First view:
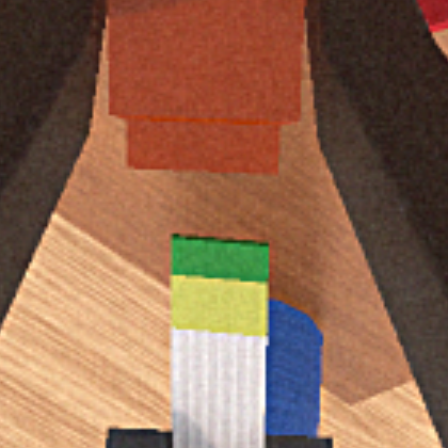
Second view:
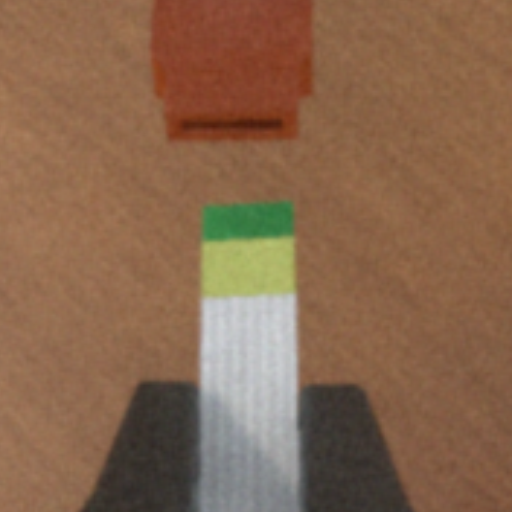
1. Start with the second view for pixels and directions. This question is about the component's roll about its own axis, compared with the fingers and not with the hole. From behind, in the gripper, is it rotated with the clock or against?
against
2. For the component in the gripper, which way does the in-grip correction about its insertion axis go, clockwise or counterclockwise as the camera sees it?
clockwise
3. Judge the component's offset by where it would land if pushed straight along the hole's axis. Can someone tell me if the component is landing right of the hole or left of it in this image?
It's landing right of it.
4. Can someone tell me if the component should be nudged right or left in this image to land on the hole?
It should be nudged left.
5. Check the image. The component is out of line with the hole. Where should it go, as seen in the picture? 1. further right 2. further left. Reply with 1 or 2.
2
